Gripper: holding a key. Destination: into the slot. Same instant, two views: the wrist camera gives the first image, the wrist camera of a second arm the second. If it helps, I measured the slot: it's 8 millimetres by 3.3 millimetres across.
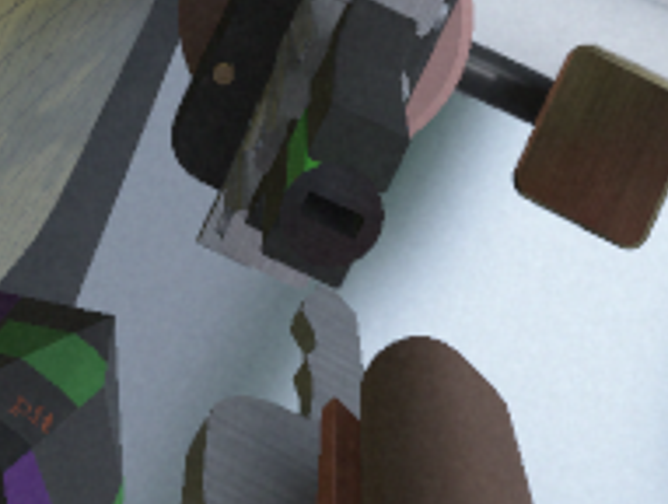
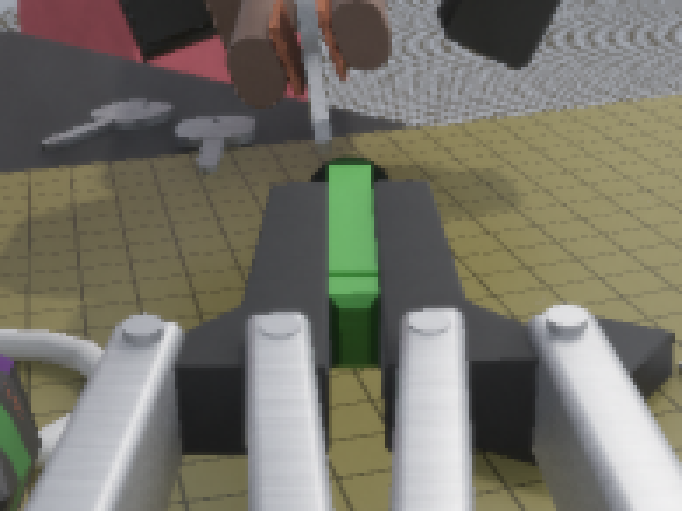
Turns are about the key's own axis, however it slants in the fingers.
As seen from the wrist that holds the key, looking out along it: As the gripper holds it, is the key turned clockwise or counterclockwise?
Counterclockwise

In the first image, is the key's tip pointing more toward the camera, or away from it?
Away

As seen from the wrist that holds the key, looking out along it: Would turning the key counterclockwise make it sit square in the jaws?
No
